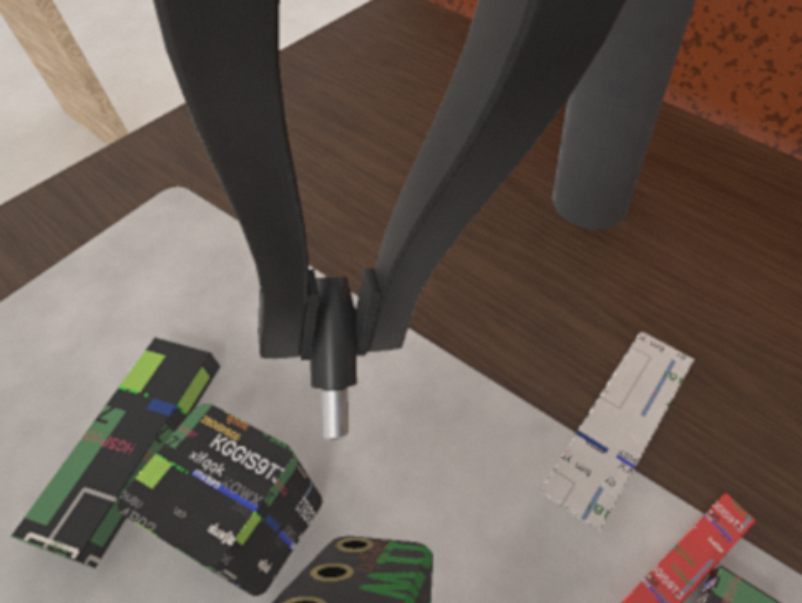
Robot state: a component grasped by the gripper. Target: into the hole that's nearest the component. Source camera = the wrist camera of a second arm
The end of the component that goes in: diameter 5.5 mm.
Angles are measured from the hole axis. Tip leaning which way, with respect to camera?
Away from the camera.
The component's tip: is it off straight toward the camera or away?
Away, by 5°.
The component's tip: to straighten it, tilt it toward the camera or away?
Toward, by 5°.
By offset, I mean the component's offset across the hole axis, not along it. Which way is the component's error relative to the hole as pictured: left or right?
Left
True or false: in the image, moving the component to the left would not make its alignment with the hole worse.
False
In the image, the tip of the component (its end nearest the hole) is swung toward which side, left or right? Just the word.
right
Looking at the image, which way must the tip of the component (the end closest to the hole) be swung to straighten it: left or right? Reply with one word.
left
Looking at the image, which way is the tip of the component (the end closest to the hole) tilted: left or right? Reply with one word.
right
